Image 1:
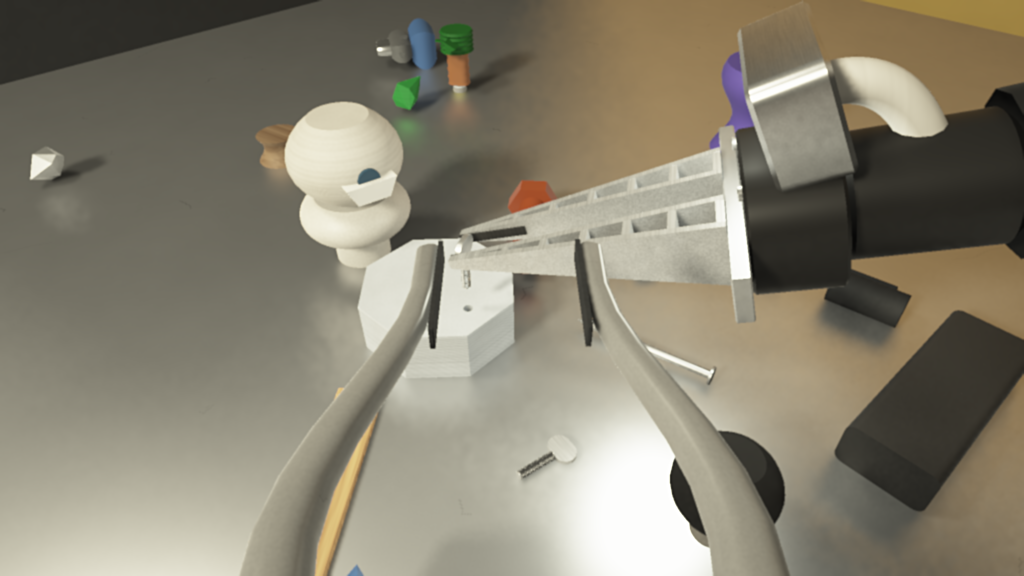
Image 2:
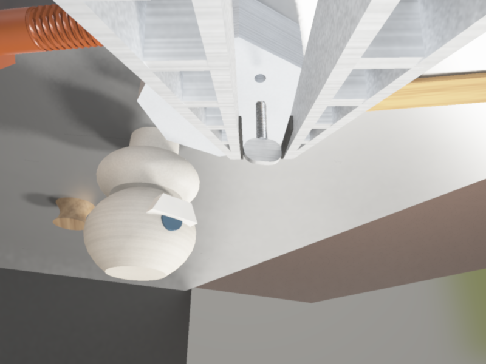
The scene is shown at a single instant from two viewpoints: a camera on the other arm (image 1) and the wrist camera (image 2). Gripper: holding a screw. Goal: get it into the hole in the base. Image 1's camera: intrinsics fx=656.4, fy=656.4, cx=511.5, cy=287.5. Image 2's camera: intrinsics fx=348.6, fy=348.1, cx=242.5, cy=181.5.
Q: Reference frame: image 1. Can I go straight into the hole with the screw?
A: Yes. It's lined up and straight, so push it straight in.
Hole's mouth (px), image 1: [468, 308]
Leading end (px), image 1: [466, 286]
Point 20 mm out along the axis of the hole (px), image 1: [465, 273]
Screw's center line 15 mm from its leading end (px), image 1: [464, 259]
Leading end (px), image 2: [260, 103]
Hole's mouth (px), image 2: [260, 78]
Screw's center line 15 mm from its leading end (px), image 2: [261, 136]
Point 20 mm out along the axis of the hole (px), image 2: [261, 119]
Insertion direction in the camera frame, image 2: [0.00, -0.88, 0.48]
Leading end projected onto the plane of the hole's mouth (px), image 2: [260, 78]
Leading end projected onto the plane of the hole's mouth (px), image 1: [468, 308]
